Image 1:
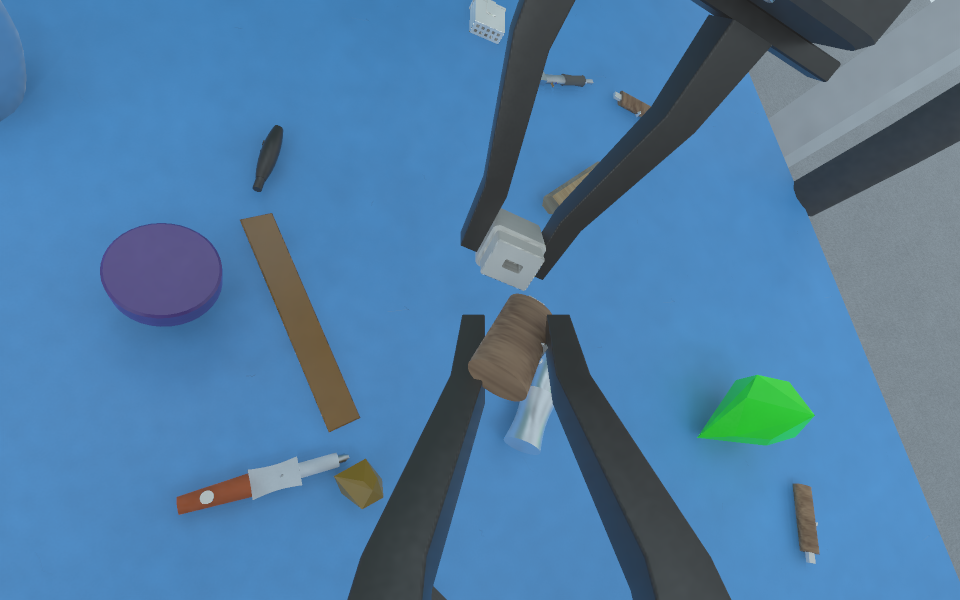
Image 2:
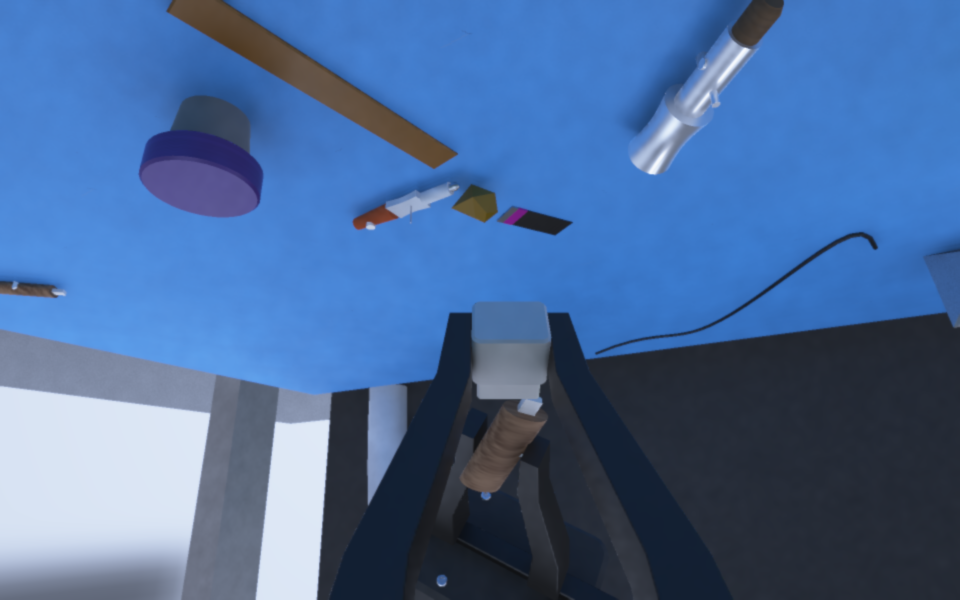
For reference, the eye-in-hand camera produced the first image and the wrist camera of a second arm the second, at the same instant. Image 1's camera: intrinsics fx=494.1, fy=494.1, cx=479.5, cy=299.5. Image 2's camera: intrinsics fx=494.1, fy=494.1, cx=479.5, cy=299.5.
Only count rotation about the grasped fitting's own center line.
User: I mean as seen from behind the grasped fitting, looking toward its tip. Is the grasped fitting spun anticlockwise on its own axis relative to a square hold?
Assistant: No

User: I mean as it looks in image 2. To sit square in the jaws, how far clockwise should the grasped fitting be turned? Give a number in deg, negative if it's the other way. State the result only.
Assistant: 28

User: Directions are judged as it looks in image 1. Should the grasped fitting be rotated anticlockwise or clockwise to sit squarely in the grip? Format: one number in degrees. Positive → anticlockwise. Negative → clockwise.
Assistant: 28

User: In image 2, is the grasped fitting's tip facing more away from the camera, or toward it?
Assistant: Toward
